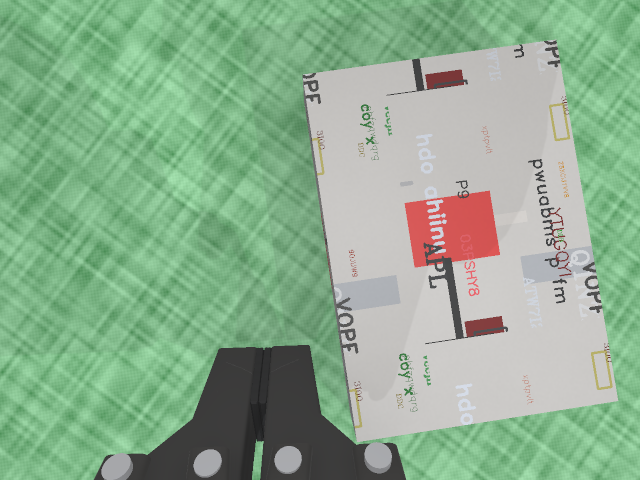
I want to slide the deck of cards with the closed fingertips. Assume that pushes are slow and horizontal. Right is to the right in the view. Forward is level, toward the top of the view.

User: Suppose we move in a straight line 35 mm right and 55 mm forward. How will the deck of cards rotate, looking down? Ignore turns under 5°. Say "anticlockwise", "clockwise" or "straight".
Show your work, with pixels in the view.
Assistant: The push goes from [266, 366] to [409, 137].
In the view, it goes mostly up.
The center of mass is at [447, 237].
The push's line passes left of the center of mass.
Pushing up, left of the center of mass, turns it clockwise.
Answer: clockwise
